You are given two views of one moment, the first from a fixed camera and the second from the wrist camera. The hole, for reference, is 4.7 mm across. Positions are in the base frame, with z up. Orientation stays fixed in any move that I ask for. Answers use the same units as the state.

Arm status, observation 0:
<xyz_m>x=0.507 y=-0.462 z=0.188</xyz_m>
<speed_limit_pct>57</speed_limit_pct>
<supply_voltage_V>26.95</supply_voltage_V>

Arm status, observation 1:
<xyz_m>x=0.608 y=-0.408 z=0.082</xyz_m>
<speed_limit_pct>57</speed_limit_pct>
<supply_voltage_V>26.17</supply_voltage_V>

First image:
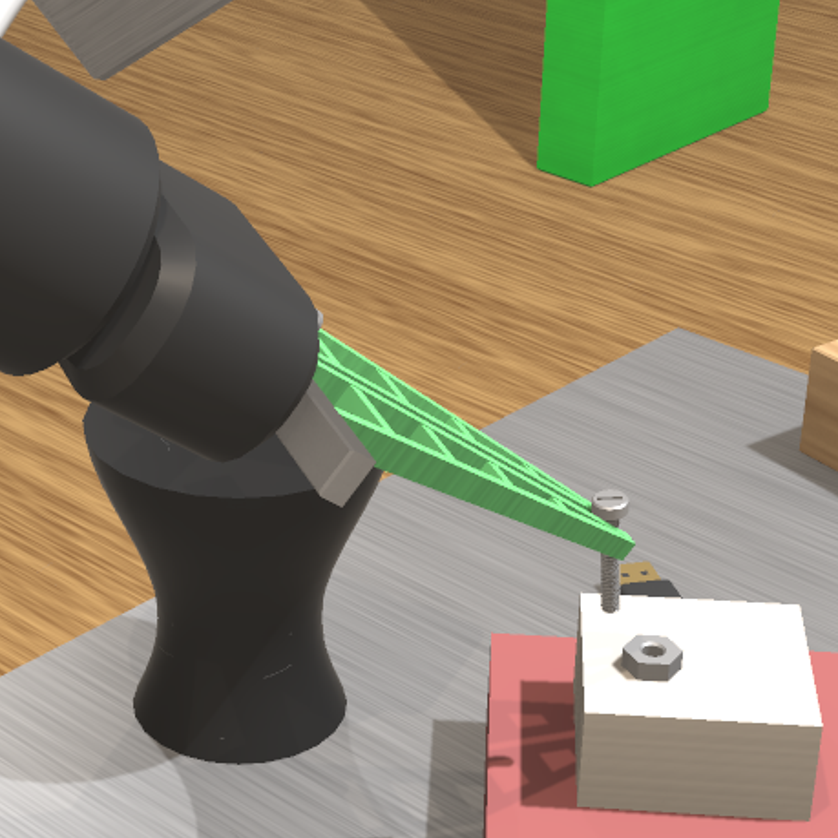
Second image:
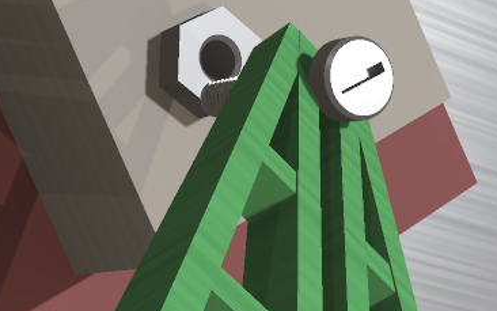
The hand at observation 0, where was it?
x=0.507 y=-0.462 z=0.188
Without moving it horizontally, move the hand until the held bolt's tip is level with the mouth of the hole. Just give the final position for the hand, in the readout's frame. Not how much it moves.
x=0.608 y=-0.408 z=0.071
